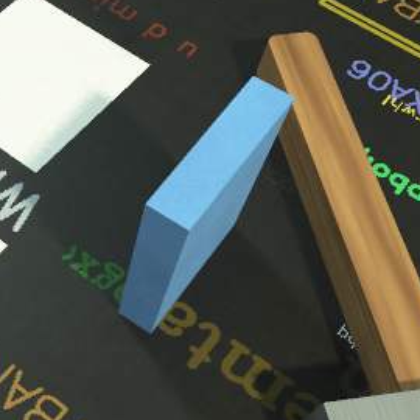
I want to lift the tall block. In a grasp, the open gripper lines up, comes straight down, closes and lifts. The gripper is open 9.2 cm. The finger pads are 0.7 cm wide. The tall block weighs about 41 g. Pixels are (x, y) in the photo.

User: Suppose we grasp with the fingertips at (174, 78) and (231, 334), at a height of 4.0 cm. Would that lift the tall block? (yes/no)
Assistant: yes
